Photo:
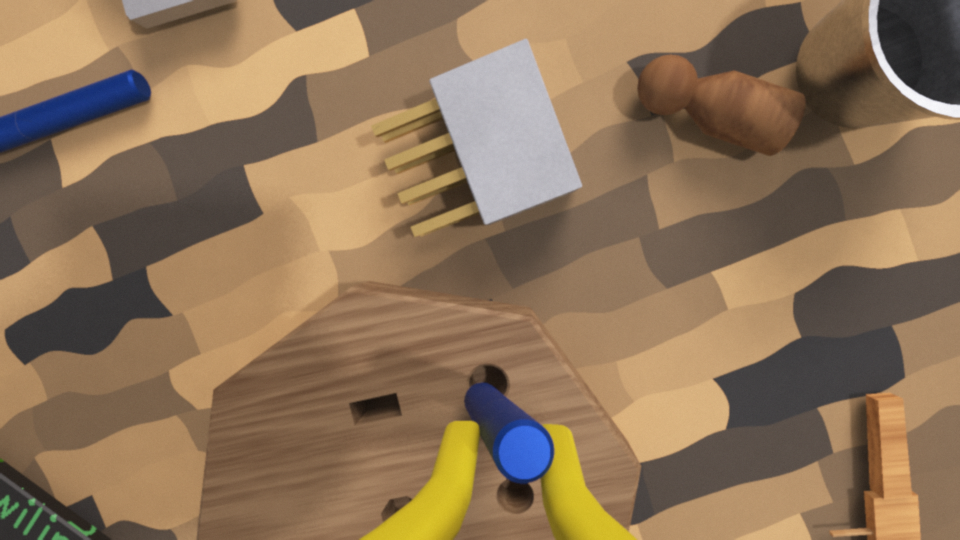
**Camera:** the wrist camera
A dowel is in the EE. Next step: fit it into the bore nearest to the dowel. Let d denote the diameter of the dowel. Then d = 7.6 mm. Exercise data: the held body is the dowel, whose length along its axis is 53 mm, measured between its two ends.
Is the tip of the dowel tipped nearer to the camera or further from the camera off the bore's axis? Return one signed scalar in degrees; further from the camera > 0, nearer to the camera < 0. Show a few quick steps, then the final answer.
Tip at (481, 400)
50 mm back along its center line: (520, 447)
If it were straight, that would be at (457, 523)
The difference has a component of 81.7 px nearer to the camera
At about 7.63 px/mm, that's 81.7 / 7.63 = 10.7 mm
Its back end leans asin(10.7 / 50) = 12° that way, so its tip points further from the camera
=> 12
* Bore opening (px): (488, 384)
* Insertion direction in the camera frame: [0.08, -0.08, 0.99]
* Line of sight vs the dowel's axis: 9 degrees
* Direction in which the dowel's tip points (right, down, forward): [-0.08, 0.11, 0.99]
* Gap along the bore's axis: 4.0 mm
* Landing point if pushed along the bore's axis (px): (482, 394)
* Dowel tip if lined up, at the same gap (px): (487, 390)
